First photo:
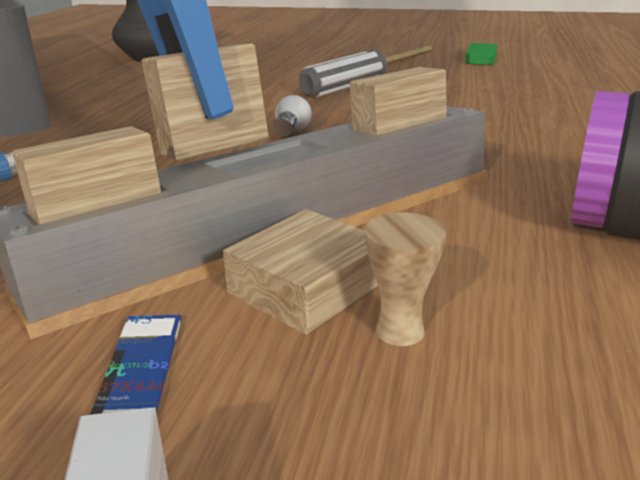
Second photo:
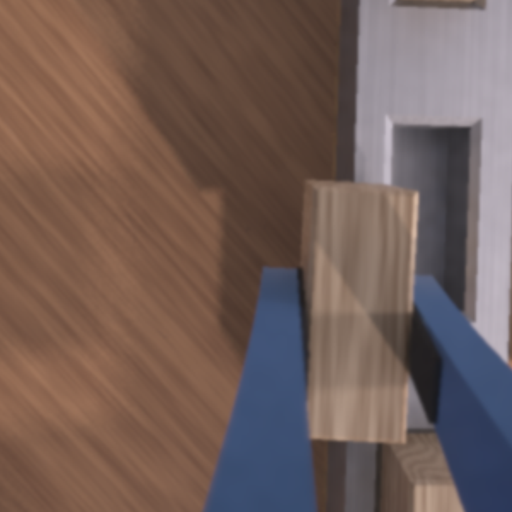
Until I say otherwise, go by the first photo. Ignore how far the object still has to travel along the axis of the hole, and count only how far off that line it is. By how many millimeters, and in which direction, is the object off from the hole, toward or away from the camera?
13 mm away from the camera
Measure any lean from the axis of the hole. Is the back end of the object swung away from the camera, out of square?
Yes
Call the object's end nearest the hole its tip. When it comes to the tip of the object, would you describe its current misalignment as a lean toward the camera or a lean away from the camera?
Toward
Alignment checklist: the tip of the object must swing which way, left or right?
left
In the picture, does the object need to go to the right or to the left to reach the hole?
It needs to go to the right.
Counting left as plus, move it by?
-21 mm
